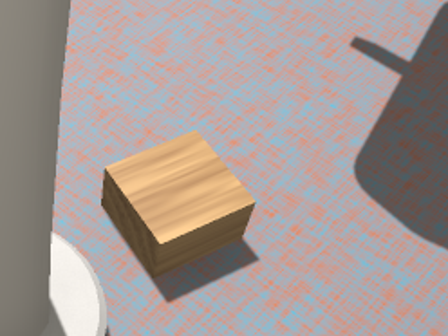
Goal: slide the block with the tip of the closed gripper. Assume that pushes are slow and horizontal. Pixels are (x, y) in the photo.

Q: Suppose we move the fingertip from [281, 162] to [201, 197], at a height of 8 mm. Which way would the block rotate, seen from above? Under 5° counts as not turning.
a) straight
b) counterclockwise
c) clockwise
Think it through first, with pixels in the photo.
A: In the photo, it goes mostly left.
The center of mass is at [174, 203]. Projected to the push's height, it's at [173, 209].
The push's line passes through the center of mass.
Pushing left, through the center of mass, slides it with almost no turn.
Answer: a
